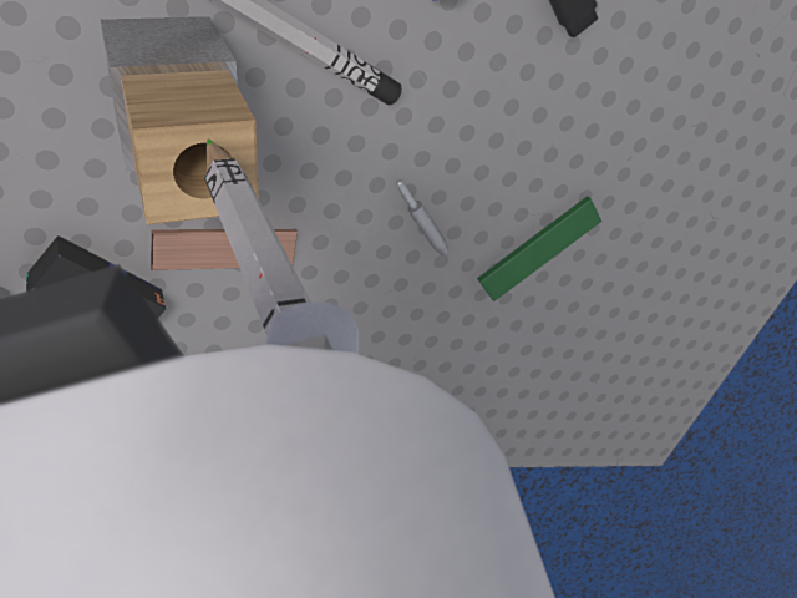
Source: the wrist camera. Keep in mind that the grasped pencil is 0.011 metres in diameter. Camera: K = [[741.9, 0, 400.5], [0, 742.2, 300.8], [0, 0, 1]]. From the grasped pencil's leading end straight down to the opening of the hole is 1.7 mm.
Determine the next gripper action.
Swing the grasped pencil's back end 2° further from the camera, pivoting on its leading end. Shift the grasped pencil 4.3 mm to the left and 9.6 mm further from the camera. Then slide it straight in.

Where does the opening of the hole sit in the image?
(204, 171)

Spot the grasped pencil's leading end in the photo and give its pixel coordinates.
(208, 140)

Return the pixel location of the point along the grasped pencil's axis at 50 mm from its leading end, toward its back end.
(244, 219)

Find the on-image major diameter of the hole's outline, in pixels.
63 px

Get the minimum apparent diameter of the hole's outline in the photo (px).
55 px

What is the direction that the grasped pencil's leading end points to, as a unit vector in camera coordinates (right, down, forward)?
[-0.37, -0.54, 0.76]

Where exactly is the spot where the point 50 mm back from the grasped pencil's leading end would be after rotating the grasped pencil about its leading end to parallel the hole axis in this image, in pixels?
(244, 226)

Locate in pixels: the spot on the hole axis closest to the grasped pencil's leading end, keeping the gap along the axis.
(205, 173)
